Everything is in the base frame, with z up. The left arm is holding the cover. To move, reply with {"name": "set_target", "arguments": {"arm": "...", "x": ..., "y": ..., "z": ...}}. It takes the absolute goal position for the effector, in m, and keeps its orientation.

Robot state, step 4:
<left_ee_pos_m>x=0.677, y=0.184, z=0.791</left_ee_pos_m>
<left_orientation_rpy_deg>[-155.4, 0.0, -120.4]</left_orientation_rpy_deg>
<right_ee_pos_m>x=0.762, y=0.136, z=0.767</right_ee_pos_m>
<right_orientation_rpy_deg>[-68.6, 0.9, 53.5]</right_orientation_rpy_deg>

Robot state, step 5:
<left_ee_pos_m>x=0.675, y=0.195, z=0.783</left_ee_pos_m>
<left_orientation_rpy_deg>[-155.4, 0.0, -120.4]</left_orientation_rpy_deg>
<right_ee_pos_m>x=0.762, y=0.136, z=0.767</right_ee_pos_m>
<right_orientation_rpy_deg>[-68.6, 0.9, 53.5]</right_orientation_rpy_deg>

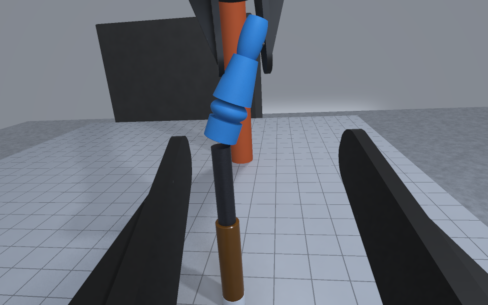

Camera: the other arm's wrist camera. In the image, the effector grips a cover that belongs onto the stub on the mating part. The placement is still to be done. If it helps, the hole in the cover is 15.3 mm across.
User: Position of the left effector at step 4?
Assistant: x=0.677, y=0.184, z=0.791
